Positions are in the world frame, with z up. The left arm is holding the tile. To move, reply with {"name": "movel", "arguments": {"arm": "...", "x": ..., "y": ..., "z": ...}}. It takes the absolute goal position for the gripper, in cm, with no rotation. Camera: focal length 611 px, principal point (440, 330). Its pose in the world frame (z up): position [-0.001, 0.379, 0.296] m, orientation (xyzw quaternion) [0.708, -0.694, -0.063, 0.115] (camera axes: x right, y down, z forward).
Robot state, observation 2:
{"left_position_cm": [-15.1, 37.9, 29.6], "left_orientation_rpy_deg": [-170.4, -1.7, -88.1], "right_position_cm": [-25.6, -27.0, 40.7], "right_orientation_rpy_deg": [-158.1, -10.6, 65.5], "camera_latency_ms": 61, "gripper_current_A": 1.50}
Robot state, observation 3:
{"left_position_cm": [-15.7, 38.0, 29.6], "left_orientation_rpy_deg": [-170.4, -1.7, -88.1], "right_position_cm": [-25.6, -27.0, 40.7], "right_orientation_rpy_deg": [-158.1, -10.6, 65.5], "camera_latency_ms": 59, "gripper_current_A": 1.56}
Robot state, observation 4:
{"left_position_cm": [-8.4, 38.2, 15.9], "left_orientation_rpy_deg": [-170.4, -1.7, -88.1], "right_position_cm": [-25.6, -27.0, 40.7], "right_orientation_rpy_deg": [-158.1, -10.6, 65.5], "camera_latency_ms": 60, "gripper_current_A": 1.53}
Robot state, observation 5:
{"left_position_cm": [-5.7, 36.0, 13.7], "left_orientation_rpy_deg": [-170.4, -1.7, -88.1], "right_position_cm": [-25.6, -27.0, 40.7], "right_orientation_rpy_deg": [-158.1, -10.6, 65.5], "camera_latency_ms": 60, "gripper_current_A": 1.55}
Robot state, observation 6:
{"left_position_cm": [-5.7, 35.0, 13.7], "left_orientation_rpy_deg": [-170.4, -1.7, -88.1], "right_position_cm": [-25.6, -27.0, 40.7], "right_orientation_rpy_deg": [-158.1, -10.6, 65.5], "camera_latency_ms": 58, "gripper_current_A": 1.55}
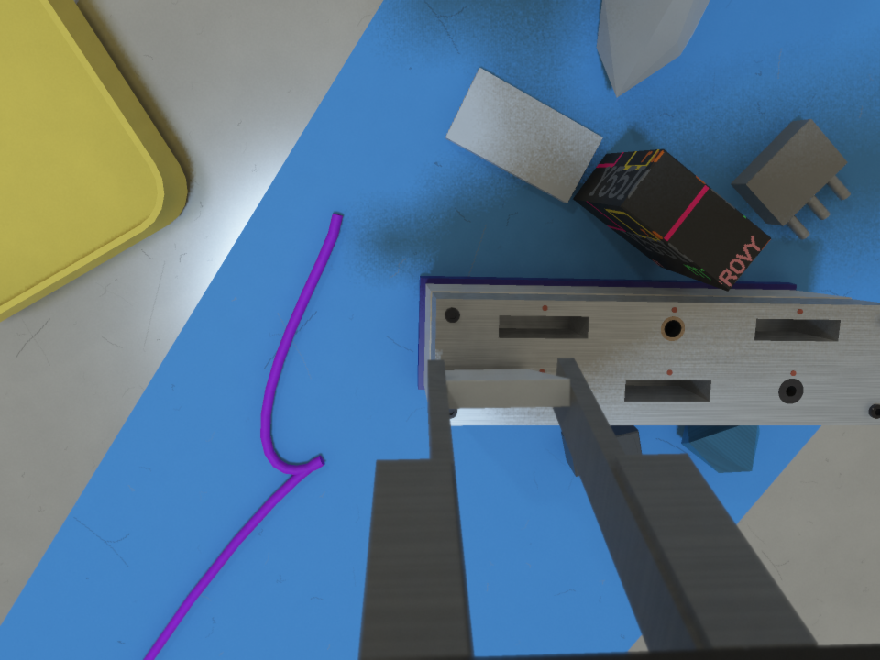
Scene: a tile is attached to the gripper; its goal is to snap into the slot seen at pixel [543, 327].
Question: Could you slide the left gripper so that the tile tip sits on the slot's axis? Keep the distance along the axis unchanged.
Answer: {"name": "movel", "arguments": {"arm": "left", "x": -3.9, "y": 32.9, "z": 13.5}}
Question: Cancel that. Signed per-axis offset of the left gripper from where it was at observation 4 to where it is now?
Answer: [2.7, -3.2, -2.2]
